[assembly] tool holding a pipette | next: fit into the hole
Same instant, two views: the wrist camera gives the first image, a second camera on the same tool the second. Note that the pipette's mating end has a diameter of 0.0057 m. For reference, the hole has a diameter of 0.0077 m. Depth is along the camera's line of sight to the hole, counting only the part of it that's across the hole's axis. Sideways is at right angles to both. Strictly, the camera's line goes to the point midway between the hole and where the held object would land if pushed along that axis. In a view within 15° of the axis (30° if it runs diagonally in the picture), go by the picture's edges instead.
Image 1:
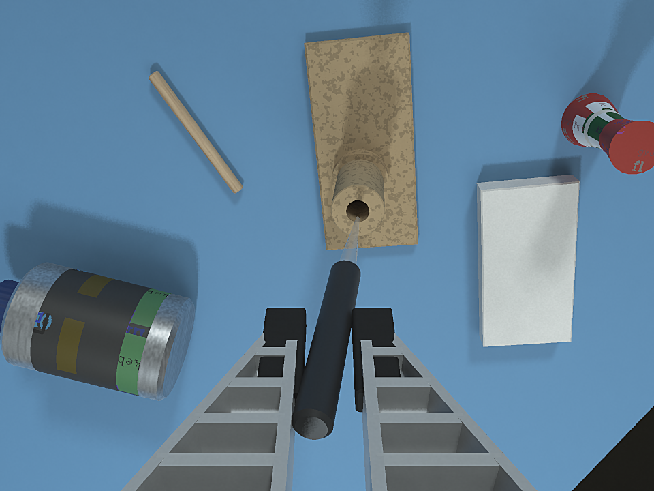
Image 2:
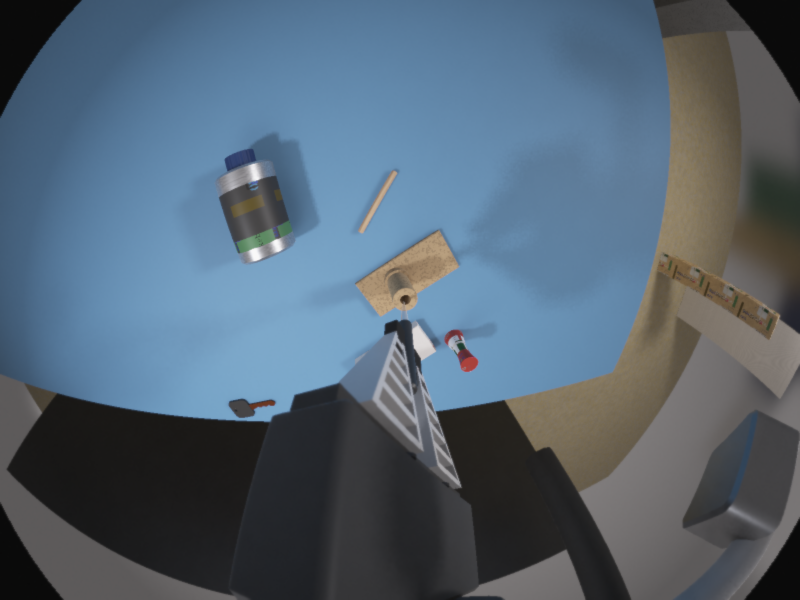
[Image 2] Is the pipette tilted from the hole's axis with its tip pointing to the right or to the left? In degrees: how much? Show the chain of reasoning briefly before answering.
Tip at [403, 302]
50 mm back along its center line: [405, 340]
If it were straight, that would be at [419, 340]
The difference has a component of 12.9 px to the left
At about 1.84 px/mm, that's 12.9 / 1.84 = 7.0 mm
Its back end leans asin(7.0 / 50) = 8° that way, so its tip points to the right
Final answer: Right, 8 deg

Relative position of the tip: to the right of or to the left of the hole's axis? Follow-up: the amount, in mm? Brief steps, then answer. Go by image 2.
Tip at [403, 302], hole at [405, 299]
Gap along the axis ≈ 1.7 mm
Pushed straight in, it lands at [403, 301]
Its miss has a component of 2.4 px to the left
Scale that way ≈ 1.42 px/mm
Offset = 2.4 / 1.42 = 1.7 mm
Final answer: Left, 1.7 mm

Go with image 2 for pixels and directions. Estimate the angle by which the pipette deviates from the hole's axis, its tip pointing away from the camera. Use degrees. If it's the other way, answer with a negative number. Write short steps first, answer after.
Tip at [403, 302]
50 mm back along its center line: [405, 340]
If it were straight, that would be at [419, 340]
The difference has a component of 4.8 px nearer to the camera
At about 1.5 px/mm, that's 4.8 / 1.5 = 3.2 mm
Its back end leans asin(3.2 / 50) = 4° that way, so its tip points further from the camera
Final answer: +4

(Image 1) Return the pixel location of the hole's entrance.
[357, 211]

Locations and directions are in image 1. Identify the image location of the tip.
[357, 217]

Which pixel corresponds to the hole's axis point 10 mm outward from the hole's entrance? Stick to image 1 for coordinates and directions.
[357, 221]

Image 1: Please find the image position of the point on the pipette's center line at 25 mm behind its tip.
[349, 257]

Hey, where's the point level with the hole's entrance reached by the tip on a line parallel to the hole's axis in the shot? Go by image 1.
[357, 216]
